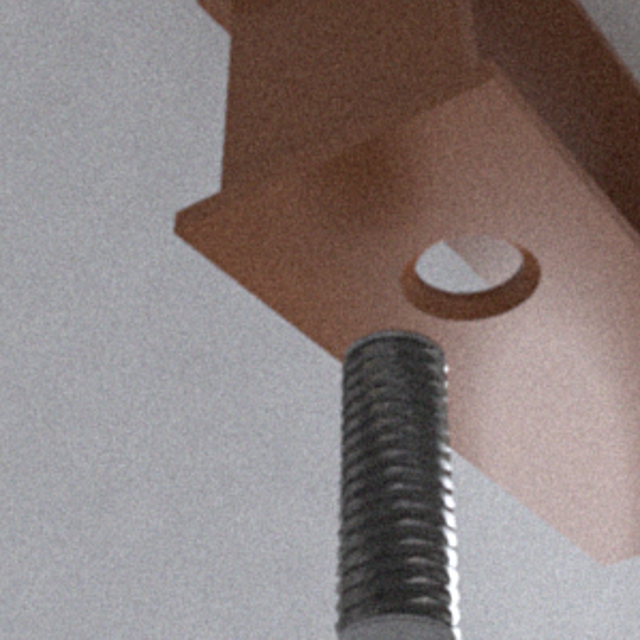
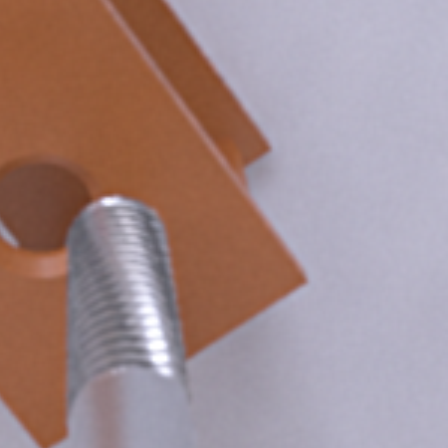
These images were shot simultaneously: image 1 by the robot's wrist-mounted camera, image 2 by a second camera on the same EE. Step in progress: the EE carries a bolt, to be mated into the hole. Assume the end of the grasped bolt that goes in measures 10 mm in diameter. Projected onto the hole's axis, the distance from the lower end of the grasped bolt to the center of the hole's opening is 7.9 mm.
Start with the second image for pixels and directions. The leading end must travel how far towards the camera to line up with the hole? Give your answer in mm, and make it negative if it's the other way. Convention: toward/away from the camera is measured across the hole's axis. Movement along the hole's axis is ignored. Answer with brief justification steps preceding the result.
The second image: leading end at (116,241), hole at (40,216)
The first image: leading end at (394,357), hole at (470,279)
Let g be the gap along the axis, d the offset away from the second image's camera, and s the offset to the right in the second image
s ≈ 7.7 mm
In the second image it looks 1.8 mm out along the axis: 0.46 g + 0.89 d - 0.05 s = 1.8
In the first image it looks 6.5 mm out along the axis: 0.8 g - 0.59 d - 0.1 s = 6.5
Solving: g = 7.9 mm, d = -1.6 mm
Answer: -1.6
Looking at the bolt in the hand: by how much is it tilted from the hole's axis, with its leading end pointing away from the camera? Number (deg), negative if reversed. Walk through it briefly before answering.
Leading end at (116,241)
20 mm back along its center line: (126,366)
If it were straight, that would be at (118,361)
The difference has a component of 4.5 px farther from the camera
At about 10.91 px/mm, that's 4.5 / 10.91 = 0.4 mm
Its tail end leans asin(0.4 / 20) = 1° that way, so its leading end points closer to the camera
Answer: -1
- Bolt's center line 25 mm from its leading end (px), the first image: (396,617)
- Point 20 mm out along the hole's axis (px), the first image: (489,464)
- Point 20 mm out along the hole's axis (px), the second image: (30,325)
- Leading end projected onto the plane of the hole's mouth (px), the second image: (116,203)
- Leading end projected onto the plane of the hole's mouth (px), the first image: (391,289)
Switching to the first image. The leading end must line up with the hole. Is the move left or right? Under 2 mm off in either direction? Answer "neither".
Right
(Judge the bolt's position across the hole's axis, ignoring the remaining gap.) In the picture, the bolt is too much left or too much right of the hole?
Too much left
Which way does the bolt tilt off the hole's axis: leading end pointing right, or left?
Right
